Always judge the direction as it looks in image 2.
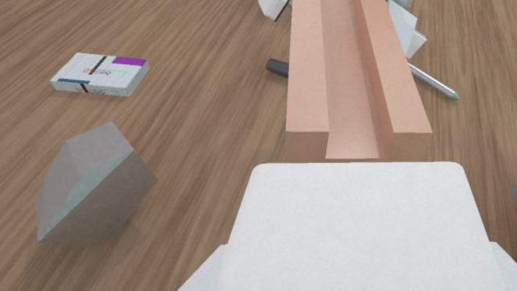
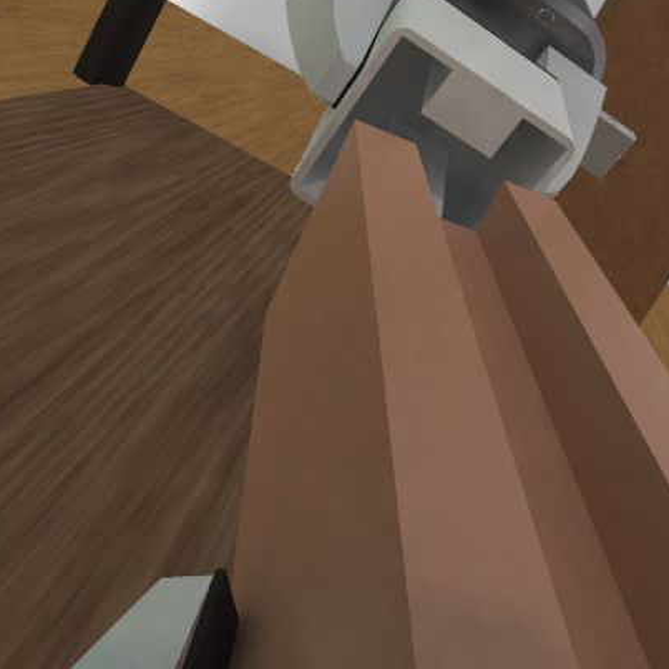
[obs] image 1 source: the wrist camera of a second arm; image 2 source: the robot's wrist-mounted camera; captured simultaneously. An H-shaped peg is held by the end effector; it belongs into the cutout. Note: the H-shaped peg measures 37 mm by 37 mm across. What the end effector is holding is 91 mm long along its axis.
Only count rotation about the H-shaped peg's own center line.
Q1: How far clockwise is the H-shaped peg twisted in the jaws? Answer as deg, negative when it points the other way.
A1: 28
